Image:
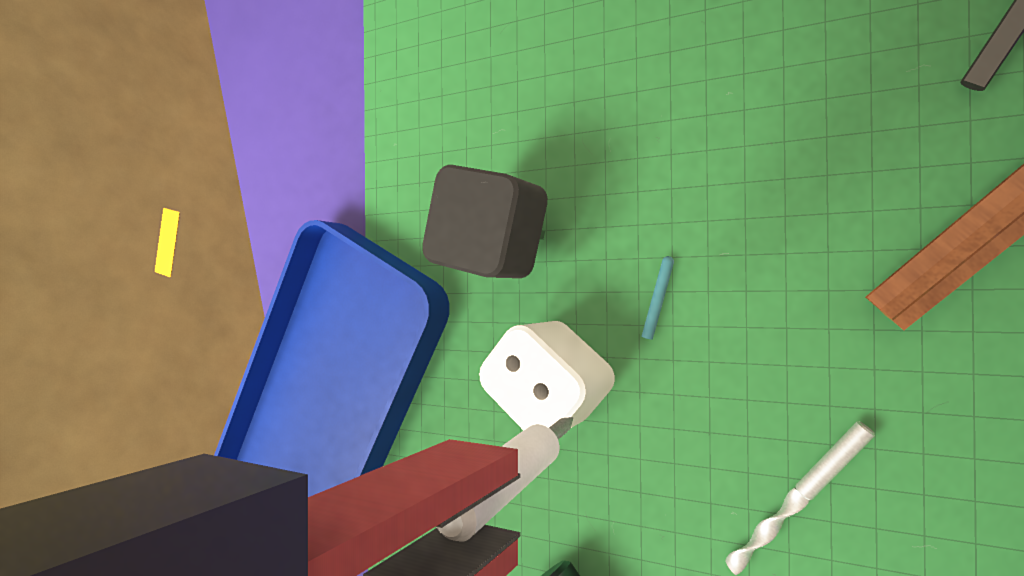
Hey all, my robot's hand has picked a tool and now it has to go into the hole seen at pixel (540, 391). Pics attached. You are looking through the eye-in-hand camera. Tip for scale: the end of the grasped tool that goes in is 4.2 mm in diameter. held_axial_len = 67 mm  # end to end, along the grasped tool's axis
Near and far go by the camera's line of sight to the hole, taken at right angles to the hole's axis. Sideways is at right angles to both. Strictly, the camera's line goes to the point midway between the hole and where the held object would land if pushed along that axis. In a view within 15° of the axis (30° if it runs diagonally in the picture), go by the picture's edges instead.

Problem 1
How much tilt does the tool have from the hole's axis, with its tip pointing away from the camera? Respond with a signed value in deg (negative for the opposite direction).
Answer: -3
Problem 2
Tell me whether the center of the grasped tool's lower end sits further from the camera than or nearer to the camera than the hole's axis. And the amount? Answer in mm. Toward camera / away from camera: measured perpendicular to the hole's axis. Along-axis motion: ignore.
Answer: Nearer, 24 mm
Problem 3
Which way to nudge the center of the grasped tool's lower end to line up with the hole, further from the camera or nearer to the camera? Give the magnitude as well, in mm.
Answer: Further, 24 mm
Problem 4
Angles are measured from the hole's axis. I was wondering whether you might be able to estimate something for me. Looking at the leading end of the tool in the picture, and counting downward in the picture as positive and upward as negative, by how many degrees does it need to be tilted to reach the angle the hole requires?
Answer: +5°
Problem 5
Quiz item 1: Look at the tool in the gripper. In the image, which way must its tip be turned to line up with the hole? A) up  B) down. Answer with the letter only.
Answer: B
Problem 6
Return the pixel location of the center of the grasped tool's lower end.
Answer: (572, 418)
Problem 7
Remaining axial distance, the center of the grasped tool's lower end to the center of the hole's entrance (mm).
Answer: 35 mm
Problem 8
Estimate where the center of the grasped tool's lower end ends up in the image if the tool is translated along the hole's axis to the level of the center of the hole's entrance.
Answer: (609, 398)
